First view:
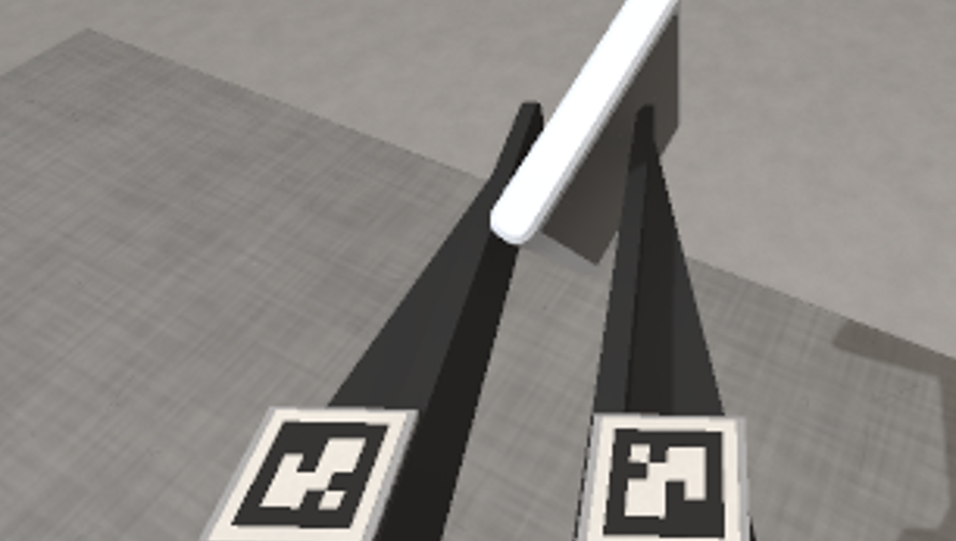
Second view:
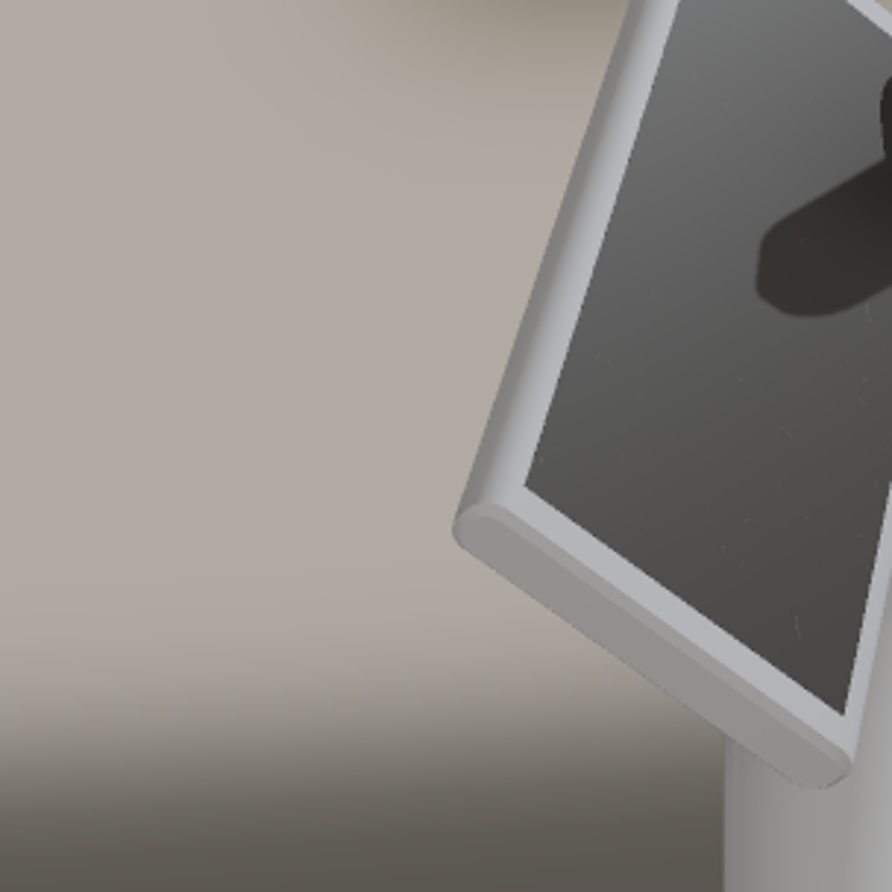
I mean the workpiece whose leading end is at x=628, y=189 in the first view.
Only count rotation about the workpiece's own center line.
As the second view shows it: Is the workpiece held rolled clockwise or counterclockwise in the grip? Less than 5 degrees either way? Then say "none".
counterclockwise
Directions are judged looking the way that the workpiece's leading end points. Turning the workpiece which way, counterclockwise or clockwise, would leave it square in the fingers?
counterclockwise
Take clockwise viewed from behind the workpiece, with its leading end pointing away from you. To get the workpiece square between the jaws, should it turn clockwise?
no
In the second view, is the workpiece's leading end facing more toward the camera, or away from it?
toward
